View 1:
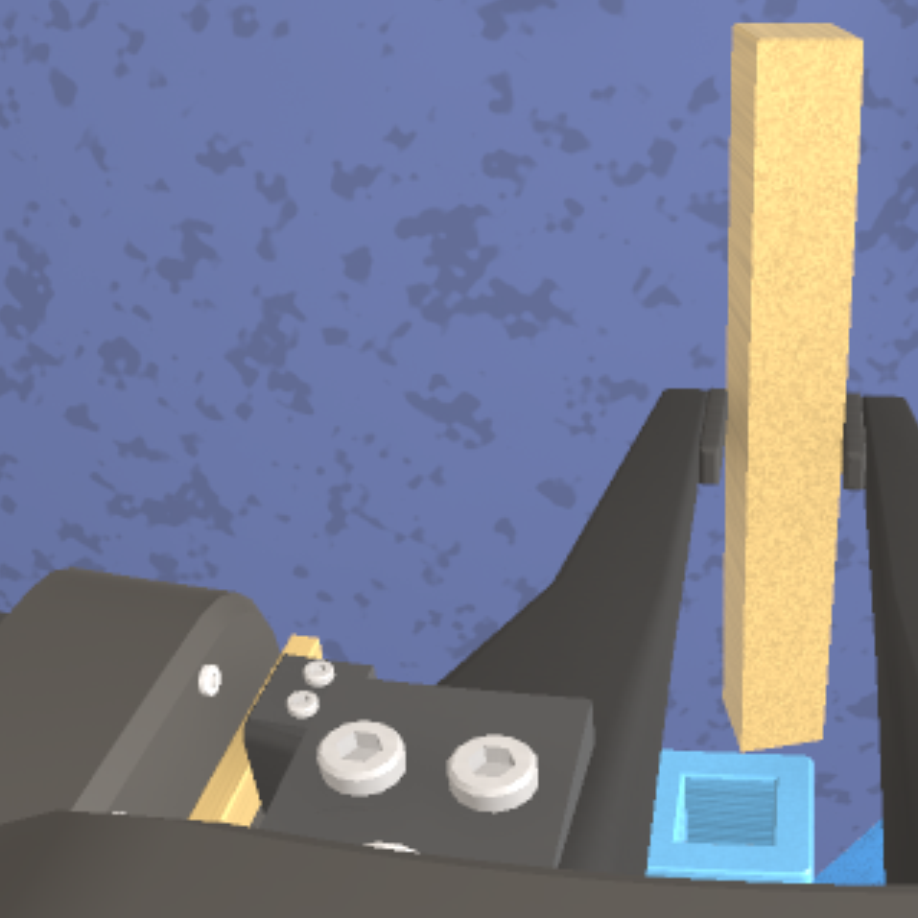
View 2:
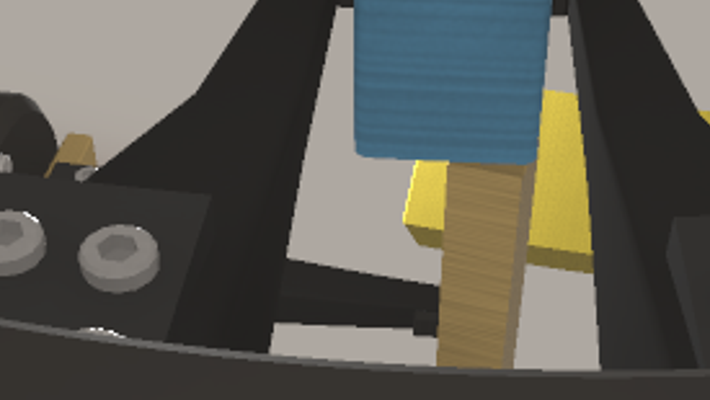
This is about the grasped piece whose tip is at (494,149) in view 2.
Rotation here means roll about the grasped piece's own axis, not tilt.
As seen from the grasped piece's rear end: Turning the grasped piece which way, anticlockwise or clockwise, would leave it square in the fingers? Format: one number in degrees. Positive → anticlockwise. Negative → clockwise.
-16
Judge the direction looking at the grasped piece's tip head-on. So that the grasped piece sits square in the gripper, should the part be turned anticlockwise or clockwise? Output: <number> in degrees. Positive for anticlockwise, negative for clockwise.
16
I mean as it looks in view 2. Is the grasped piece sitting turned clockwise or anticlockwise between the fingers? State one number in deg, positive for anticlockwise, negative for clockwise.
-16
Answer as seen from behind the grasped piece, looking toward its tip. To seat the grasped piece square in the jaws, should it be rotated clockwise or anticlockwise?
Clockwise
